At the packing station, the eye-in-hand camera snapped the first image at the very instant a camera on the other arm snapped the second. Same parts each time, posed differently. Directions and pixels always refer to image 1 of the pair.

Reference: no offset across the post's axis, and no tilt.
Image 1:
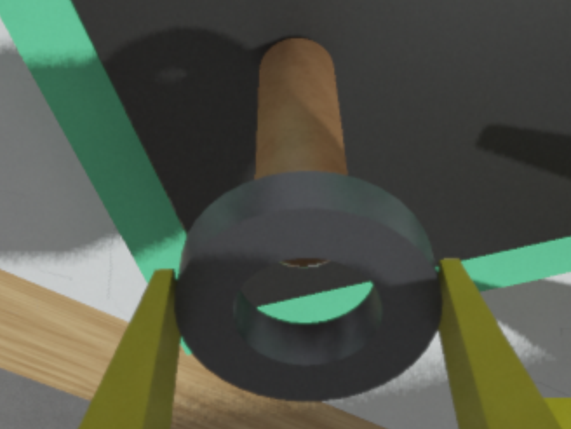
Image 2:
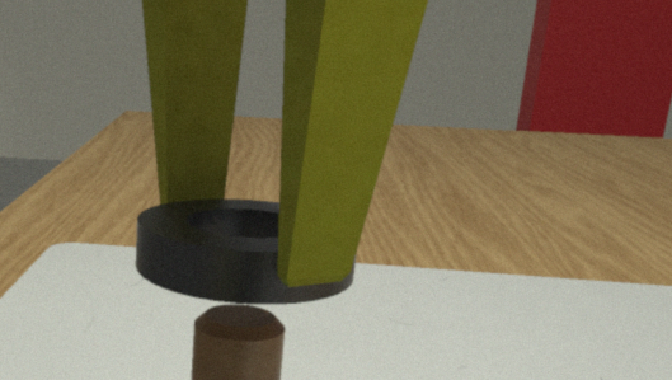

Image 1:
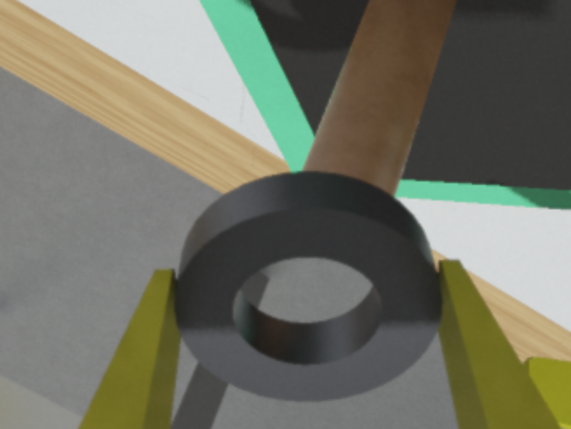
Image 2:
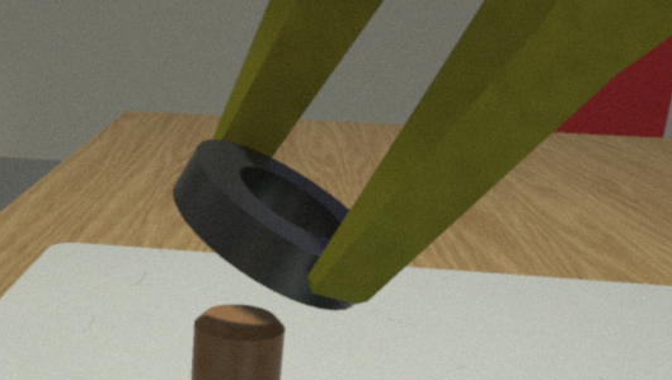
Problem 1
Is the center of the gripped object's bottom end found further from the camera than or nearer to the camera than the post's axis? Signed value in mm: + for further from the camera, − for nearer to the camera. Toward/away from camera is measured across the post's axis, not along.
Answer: -5
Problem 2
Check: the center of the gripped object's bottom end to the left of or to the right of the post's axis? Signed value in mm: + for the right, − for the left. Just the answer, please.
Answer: -2
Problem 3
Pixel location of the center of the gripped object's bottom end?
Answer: [305, 272]
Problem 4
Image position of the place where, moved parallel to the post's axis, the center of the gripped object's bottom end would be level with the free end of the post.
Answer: [330, 202]

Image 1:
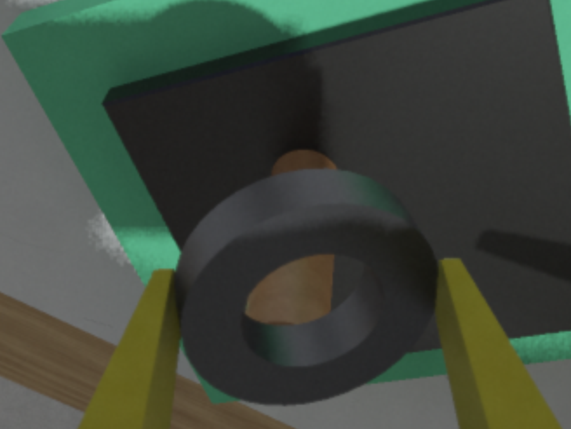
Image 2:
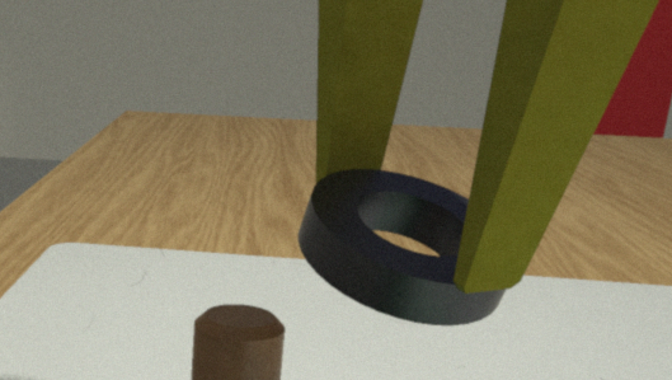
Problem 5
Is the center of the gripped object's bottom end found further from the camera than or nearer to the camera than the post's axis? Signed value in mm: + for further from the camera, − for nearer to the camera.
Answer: -33
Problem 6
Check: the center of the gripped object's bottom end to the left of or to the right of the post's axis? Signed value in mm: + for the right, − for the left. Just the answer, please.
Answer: 1
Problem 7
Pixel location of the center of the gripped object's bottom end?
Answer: [297, 273]
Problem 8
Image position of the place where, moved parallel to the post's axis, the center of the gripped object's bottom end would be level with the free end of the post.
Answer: [302, 236]

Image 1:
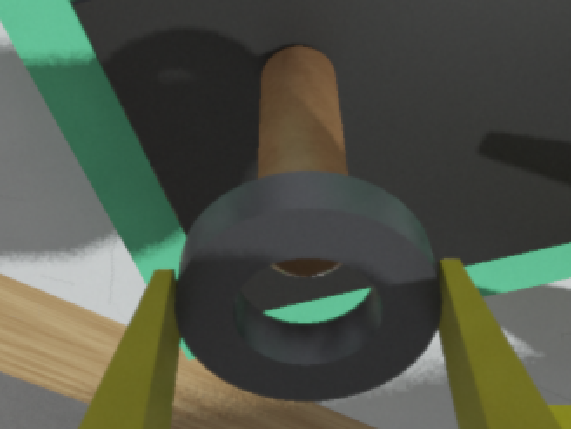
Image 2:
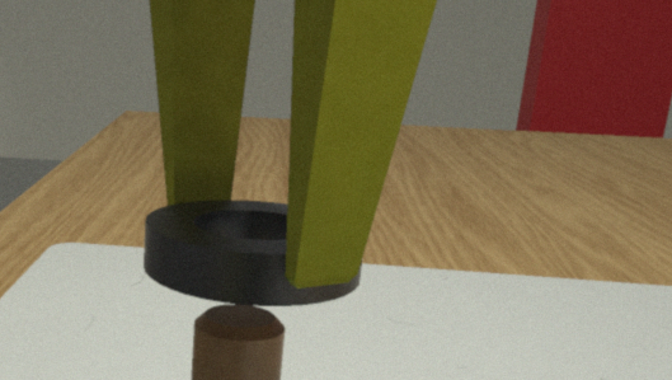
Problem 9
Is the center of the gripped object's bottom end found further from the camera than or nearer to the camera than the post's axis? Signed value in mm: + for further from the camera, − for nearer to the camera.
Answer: -2
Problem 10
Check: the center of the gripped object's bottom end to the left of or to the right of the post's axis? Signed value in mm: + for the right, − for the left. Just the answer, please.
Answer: 0
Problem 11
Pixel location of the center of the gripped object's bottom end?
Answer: [305, 272]
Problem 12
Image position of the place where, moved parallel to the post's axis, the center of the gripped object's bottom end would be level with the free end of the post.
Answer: [303, 239]

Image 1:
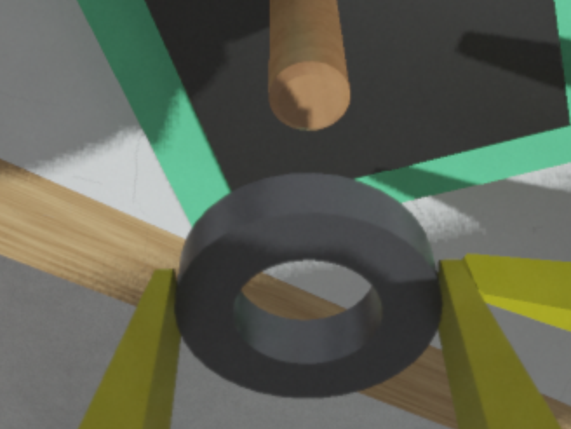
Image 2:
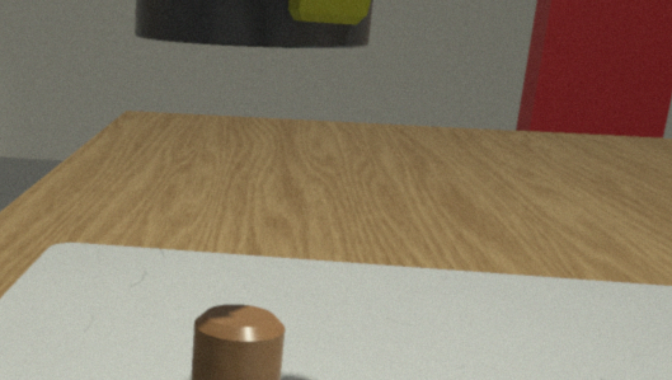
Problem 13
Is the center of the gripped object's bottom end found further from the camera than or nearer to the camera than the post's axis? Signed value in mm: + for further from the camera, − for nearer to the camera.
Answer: 0
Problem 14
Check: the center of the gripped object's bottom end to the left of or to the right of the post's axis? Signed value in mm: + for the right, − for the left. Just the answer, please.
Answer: -3
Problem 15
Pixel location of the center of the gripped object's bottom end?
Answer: [305, 271]
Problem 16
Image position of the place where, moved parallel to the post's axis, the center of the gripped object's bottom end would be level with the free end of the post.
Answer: [298, 104]
